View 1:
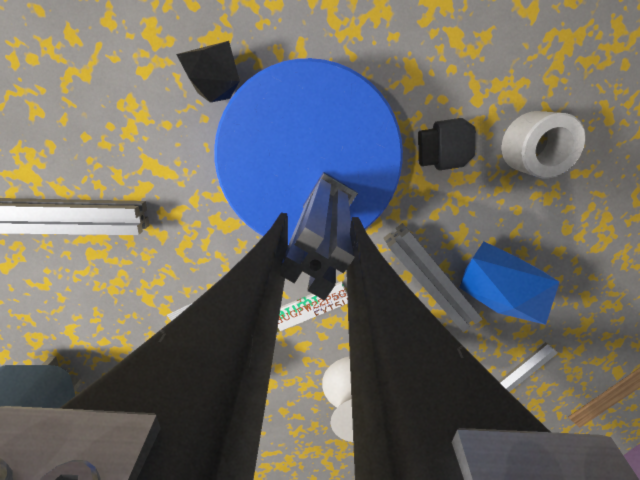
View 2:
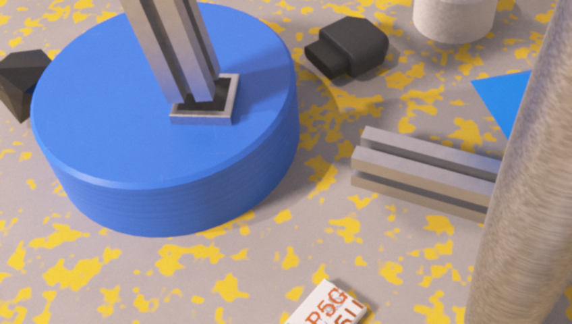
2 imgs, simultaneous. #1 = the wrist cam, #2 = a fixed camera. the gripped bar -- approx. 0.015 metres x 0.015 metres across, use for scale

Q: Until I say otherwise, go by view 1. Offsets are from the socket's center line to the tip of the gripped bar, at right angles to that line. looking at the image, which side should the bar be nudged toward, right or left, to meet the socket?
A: right
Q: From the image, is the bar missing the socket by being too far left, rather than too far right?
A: Yes
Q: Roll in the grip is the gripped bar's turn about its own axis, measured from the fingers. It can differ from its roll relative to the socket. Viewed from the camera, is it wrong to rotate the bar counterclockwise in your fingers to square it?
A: No
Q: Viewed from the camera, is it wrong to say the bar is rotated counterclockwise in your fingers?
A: Yes
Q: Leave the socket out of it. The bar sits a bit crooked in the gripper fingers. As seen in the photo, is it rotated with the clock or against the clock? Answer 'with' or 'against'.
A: with
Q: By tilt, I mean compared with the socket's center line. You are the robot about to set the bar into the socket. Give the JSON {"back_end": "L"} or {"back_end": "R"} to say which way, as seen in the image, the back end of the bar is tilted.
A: {"back_end": "L"}
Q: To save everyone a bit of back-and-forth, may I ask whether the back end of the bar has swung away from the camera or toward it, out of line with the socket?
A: Toward
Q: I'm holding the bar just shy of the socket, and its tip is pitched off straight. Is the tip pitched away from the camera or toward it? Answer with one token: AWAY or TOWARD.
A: AWAY
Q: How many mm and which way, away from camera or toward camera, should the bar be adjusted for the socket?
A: 2.0 mm away from the camera.
